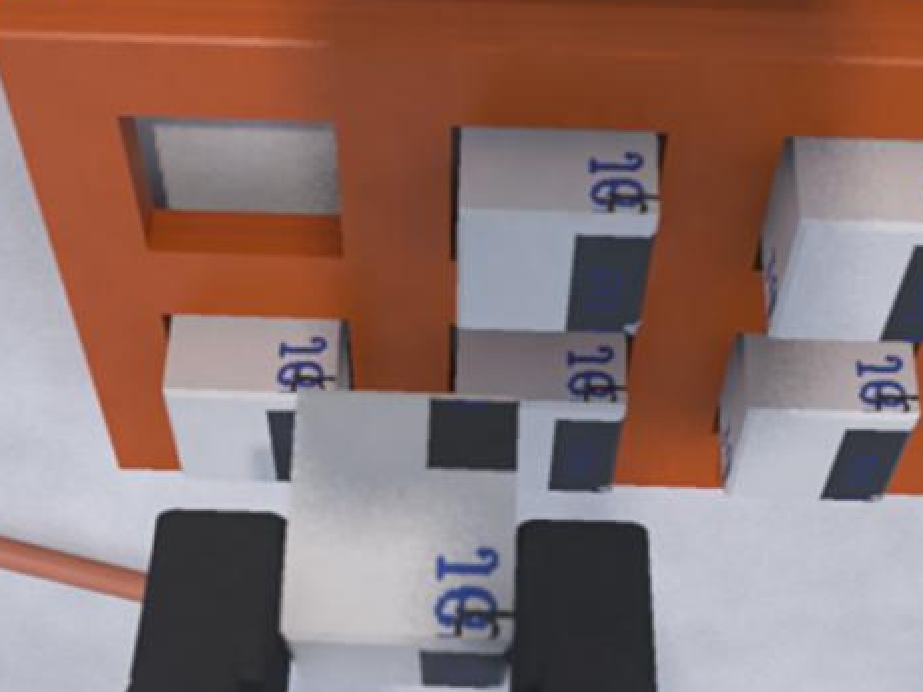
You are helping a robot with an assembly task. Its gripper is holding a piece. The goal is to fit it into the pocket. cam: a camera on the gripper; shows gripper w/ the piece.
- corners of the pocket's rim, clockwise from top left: (116, 115), (333, 122), (344, 258), (147, 251)
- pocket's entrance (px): (235, 190)
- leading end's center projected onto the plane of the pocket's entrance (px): (425, 161)
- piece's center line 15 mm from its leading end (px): (402, 603)

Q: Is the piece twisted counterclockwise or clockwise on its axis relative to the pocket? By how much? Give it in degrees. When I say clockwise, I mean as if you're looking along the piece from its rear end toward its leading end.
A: 0°

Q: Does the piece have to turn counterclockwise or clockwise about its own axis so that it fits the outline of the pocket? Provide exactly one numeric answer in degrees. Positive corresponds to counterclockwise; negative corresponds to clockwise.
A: 0

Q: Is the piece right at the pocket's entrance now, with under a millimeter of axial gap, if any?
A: no

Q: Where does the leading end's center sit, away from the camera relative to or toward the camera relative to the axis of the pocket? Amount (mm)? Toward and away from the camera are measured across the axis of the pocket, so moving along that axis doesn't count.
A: toward, 6.9 mm

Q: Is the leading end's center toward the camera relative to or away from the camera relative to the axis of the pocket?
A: toward
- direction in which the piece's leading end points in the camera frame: [0.04, -0.96, 0.29]
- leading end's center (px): (411, 426)

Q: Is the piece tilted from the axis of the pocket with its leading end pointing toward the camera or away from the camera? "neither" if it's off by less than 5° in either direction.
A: toward

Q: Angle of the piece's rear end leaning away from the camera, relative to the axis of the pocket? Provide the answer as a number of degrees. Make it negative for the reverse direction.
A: 13
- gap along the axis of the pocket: 28.6 mm
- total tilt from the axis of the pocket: 13°
